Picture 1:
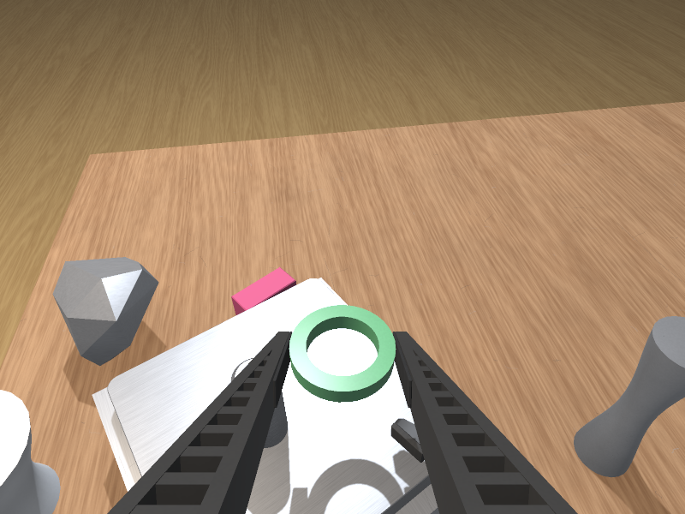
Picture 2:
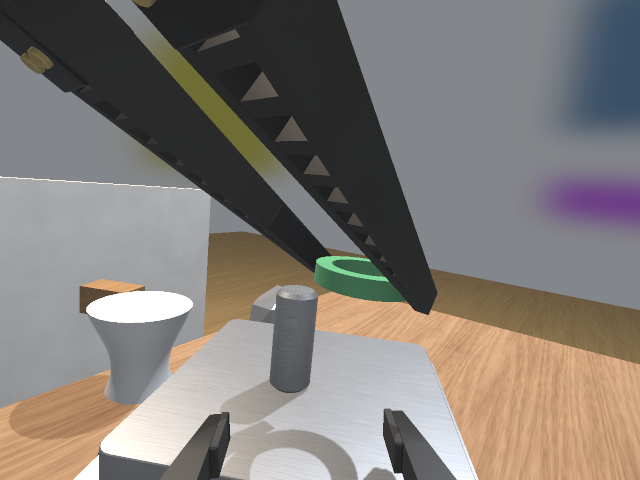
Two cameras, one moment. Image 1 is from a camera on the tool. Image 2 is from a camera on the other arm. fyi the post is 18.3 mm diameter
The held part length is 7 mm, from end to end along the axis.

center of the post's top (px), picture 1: (254, 374)
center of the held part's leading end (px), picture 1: (342, 356)
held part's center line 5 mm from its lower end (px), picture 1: (342, 348)
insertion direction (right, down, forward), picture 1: [0.01, 0.72, 0.69]
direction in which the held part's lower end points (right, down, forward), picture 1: [-0.02, 0.74, 0.67]
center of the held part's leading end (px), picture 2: (364, 285)
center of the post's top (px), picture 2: (297, 289)
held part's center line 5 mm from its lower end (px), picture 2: (366, 272)
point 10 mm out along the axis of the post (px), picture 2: (299, 267)
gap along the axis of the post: 10 mm
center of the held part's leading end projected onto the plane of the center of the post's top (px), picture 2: (361, 311)
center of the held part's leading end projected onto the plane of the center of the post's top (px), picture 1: (342, 371)
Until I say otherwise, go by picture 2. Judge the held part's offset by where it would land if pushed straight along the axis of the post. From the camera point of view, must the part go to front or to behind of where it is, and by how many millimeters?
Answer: To behind, 21 mm
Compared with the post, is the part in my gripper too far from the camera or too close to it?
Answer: It's too close to the camera.
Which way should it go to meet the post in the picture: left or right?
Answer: Left
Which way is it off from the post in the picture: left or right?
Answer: Right
